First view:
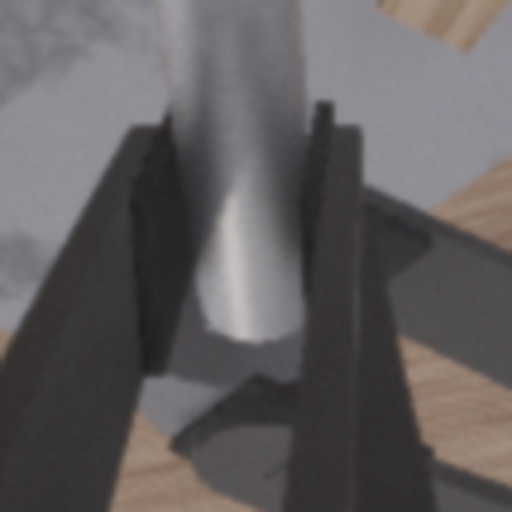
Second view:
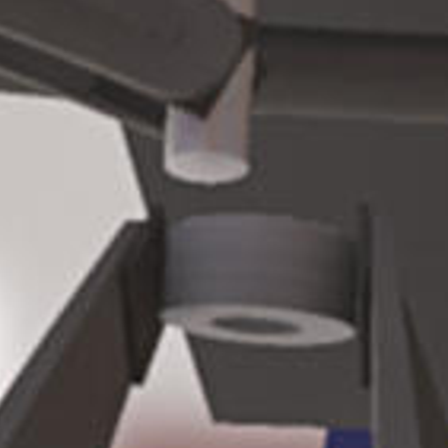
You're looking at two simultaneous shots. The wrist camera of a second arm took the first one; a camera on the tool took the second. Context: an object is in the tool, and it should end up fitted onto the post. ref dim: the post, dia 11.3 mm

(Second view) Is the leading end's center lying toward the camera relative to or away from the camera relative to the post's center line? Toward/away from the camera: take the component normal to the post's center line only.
away
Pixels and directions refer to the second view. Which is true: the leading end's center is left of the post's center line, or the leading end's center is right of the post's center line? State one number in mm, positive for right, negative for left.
+8.2
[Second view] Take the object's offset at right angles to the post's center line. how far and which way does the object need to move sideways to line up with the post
8.2 mm left
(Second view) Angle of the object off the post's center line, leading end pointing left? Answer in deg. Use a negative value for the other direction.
-3
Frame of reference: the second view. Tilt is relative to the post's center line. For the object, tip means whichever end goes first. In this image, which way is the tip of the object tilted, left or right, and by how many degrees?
Right, 3 degrees
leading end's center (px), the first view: (238, 287)
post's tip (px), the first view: (259, 292)
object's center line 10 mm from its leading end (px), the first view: (243, 348)
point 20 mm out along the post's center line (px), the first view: (273, 408)
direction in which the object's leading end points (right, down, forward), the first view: [0.03, -0.71, -0.70]
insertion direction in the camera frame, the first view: [0.00, -0.67, -0.74]
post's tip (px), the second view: (206, 167)
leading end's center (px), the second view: (263, 241)
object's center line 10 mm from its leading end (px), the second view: (257, 314)
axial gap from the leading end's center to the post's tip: 9.6 mm
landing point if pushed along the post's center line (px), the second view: (265, 175)
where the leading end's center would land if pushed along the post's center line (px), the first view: (231, 228)
